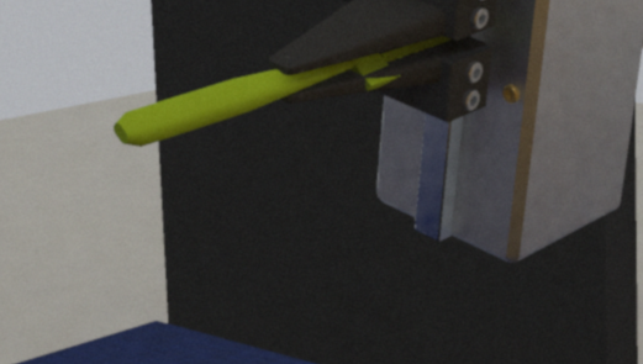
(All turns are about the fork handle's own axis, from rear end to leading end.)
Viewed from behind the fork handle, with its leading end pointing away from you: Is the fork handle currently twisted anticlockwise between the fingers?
yes

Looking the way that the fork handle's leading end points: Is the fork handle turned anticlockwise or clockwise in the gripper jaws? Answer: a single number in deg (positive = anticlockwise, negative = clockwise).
+29.9

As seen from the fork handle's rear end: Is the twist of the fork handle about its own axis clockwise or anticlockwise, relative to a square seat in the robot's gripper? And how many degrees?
29.9° anticlockwise
